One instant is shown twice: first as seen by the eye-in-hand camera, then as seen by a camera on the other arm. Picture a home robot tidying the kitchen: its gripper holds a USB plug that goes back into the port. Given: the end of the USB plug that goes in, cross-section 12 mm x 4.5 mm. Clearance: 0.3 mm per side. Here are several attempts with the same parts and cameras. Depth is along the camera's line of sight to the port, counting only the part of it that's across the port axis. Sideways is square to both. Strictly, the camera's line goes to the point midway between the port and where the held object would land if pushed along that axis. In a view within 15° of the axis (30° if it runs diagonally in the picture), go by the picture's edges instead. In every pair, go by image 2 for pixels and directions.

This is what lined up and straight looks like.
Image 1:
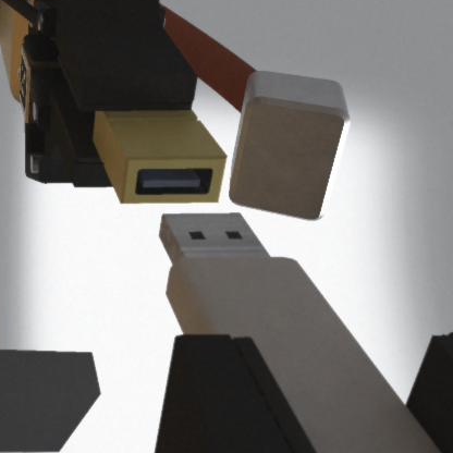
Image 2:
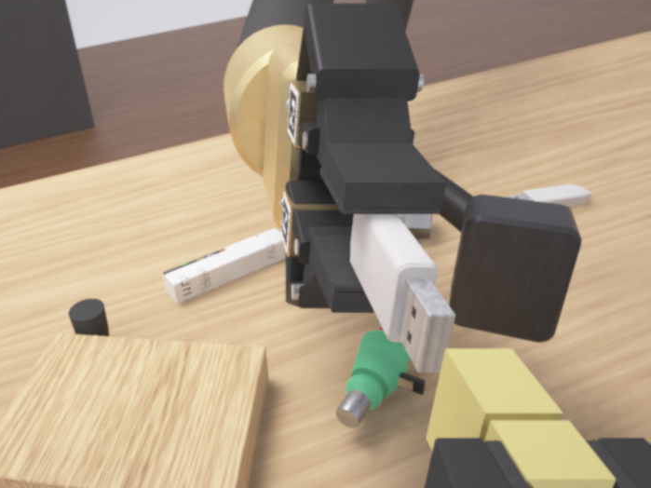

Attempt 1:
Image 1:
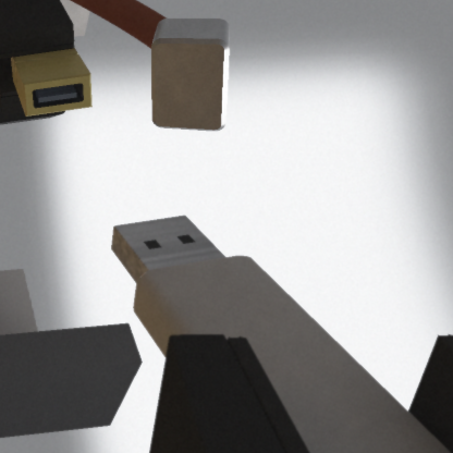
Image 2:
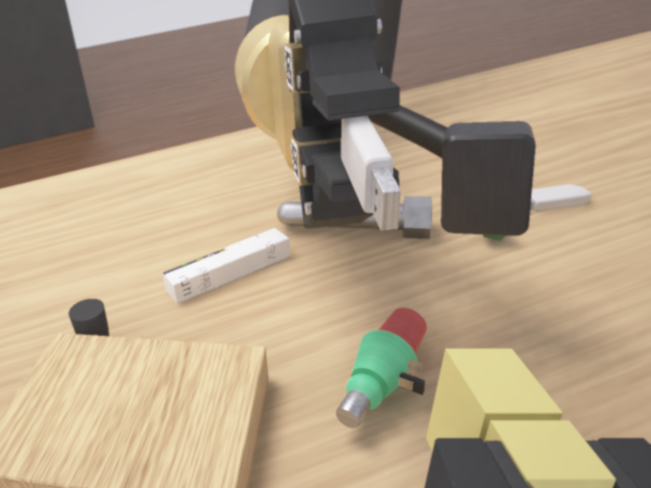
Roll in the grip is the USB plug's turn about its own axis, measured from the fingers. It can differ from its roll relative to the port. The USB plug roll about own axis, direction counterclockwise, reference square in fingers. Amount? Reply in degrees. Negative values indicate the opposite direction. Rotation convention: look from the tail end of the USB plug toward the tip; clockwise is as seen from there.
0

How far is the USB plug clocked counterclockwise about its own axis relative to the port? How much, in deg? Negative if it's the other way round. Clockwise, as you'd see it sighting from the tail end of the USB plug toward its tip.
-7

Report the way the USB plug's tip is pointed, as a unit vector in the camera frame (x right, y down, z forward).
[0.01, 0.57, -0.82]

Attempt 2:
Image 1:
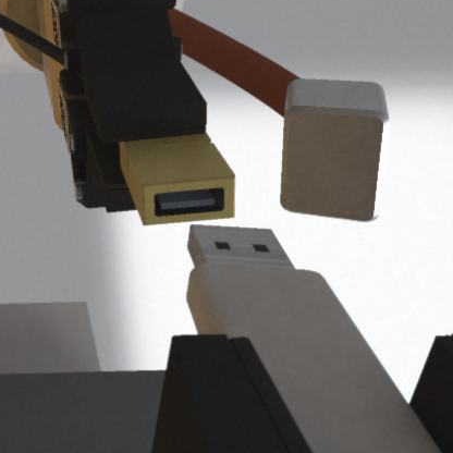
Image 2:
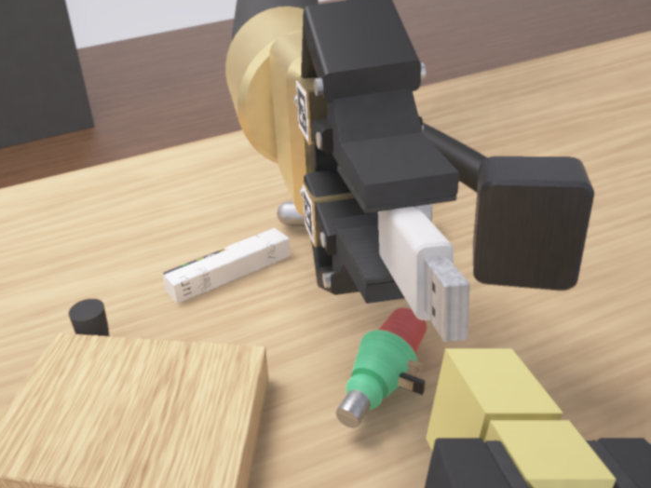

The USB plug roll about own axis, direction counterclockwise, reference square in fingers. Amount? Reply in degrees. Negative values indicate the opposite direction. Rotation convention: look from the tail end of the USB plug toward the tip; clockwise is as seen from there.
0

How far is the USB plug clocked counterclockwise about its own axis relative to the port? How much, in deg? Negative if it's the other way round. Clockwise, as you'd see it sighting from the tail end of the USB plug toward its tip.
-8

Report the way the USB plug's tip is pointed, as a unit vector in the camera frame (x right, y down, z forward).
[-0.04, 0.36, -0.93]

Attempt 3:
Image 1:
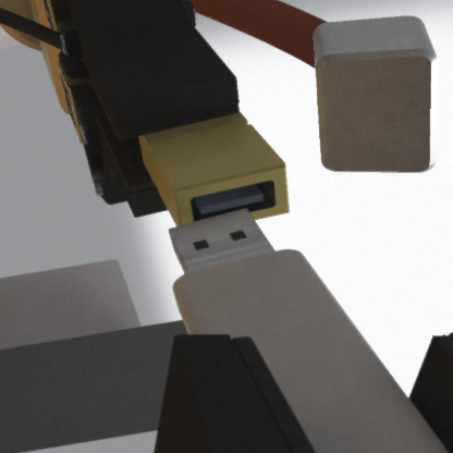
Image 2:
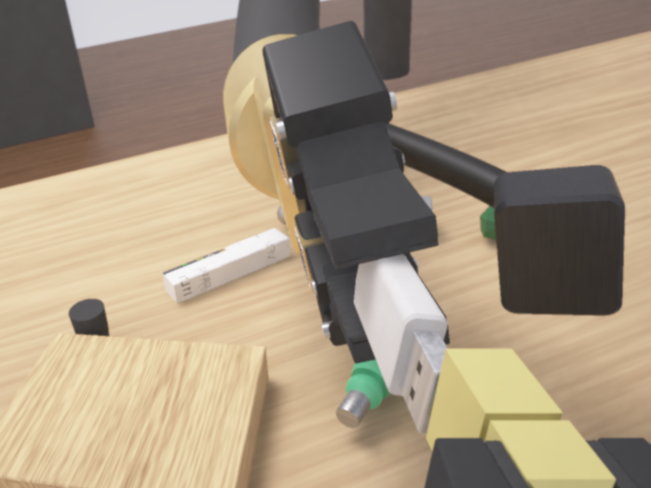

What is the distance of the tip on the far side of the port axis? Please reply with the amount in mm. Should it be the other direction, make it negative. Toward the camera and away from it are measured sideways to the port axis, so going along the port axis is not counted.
3.1

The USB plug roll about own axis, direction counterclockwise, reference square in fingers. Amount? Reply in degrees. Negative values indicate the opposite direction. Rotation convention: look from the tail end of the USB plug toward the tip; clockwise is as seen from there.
19

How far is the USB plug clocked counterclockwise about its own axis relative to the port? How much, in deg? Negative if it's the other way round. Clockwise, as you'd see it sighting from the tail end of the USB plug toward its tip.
4

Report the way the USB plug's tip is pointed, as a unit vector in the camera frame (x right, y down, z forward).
[-0.04, 0.39, -0.92]

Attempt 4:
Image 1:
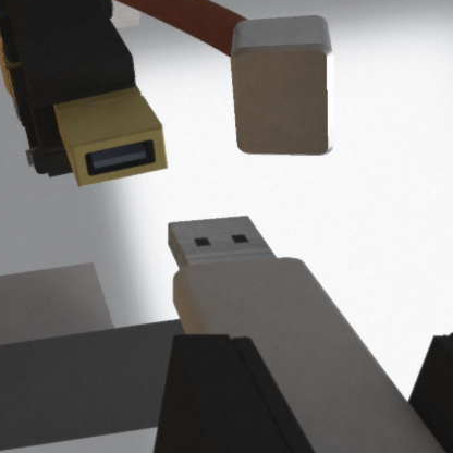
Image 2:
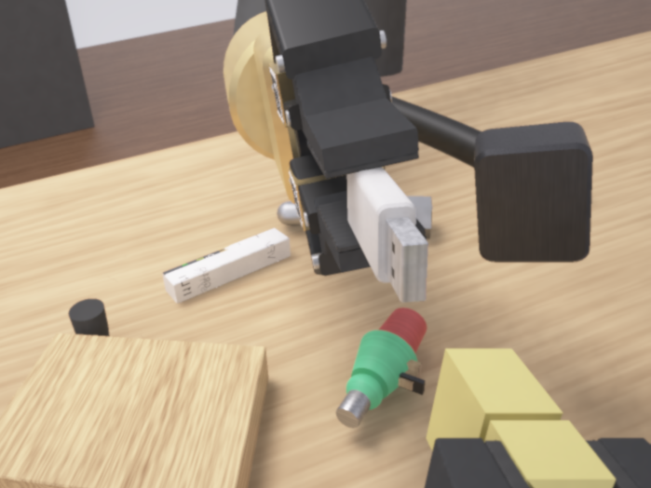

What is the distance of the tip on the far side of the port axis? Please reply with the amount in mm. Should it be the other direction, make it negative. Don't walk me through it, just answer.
-6.9

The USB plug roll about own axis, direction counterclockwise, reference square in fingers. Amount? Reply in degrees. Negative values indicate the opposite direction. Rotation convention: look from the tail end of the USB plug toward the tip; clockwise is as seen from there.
7

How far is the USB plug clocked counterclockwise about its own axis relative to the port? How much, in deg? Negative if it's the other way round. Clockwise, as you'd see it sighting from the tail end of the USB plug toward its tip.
-6

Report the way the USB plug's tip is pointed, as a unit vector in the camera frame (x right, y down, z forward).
[-0.04, 0.39, -0.92]

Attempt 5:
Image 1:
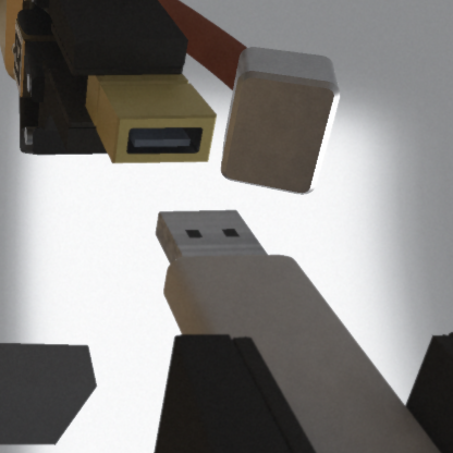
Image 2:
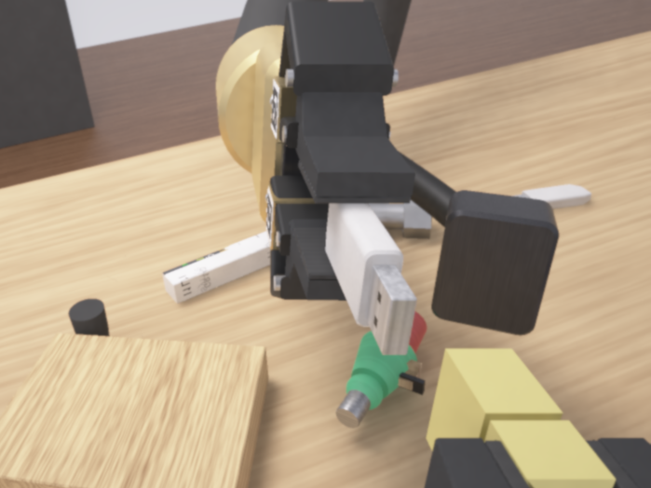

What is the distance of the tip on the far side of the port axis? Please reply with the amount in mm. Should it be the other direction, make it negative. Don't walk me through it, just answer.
-2.6

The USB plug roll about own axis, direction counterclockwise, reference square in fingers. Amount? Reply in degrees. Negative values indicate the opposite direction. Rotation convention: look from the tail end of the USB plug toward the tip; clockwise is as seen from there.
0

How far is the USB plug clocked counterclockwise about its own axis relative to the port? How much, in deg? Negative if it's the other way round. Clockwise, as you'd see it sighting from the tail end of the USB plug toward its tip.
0

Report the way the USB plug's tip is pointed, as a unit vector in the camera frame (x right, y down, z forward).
[0.01, 0.42, -0.91]
